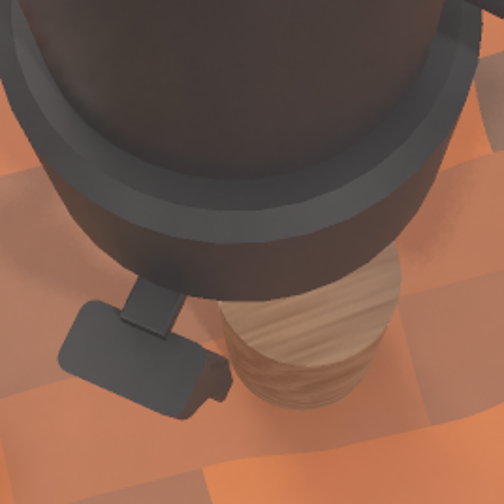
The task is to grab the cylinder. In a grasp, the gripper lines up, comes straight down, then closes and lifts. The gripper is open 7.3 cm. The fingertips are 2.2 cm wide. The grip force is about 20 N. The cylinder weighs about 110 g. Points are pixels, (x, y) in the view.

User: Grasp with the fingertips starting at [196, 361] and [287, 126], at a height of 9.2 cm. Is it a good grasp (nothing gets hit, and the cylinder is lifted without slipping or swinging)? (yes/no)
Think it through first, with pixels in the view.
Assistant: Way in: clear.
Between the pads: nothing. They close 0.9 cm short of it.
Answer: no
